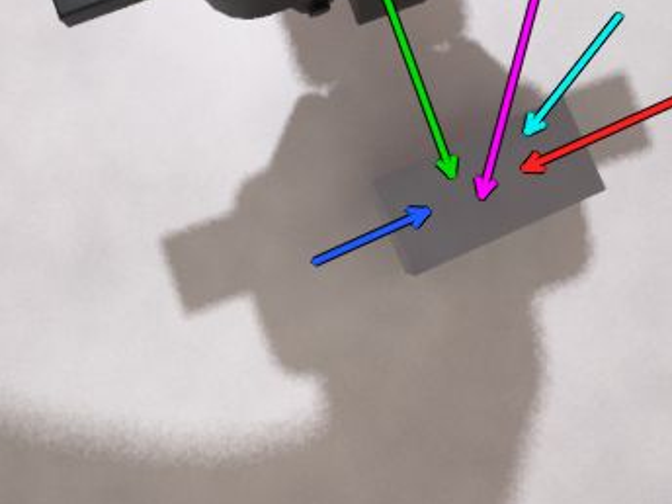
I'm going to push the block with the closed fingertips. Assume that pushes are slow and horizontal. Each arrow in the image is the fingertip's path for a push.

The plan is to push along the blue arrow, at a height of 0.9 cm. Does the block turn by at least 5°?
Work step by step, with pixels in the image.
The push goes from (315, 261) to (426, 211).
In the image, it goes mostly right.
The center of mass is at (480, 188).
The push's line passes through the center of mass.
Pushing right, through the center of mass, slides it with almost no turn.
Answer: No.
